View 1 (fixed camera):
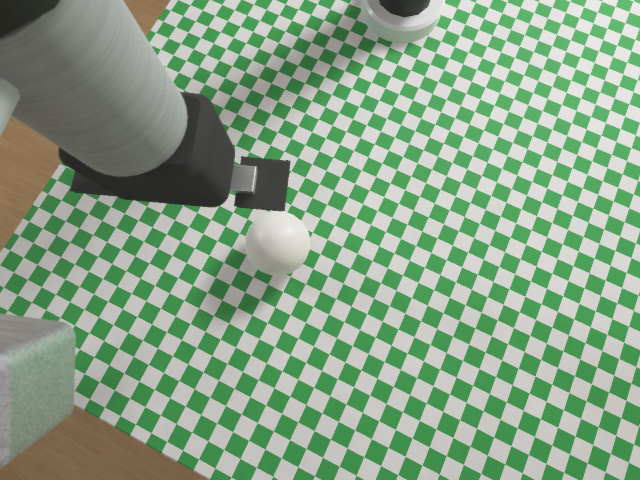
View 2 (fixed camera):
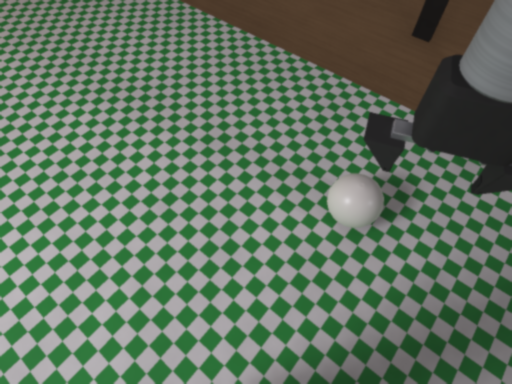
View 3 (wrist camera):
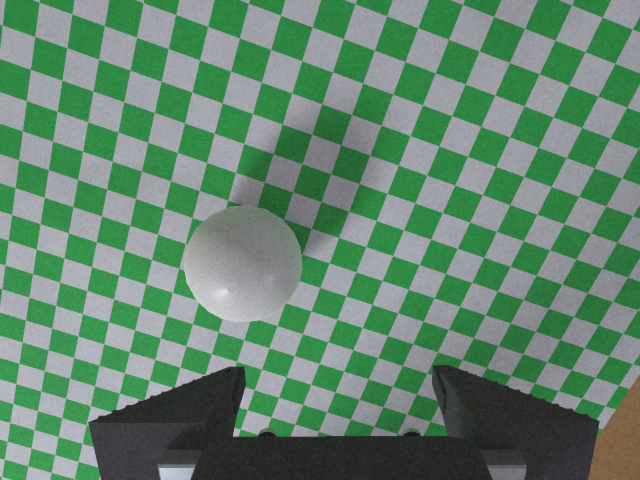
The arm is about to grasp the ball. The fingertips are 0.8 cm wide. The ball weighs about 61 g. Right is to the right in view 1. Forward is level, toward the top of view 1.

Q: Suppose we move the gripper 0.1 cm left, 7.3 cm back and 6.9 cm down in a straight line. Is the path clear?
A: Yes
